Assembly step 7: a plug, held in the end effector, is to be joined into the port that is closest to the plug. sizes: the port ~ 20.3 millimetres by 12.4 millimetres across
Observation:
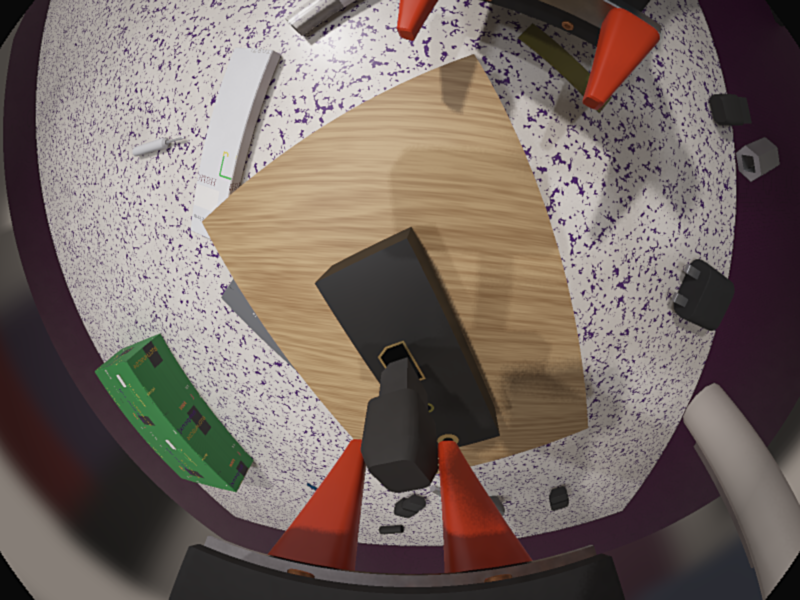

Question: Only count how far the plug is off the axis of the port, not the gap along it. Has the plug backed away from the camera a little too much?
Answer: No

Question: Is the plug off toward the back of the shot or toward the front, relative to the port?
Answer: Toward the front

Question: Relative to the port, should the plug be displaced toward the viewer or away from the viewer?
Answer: Away from the viewer

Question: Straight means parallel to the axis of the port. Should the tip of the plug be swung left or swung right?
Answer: It should be swung right.

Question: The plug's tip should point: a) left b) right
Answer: b

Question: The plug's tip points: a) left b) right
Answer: a

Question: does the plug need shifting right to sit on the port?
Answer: no

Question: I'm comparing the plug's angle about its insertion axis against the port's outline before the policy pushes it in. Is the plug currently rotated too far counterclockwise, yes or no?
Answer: No.
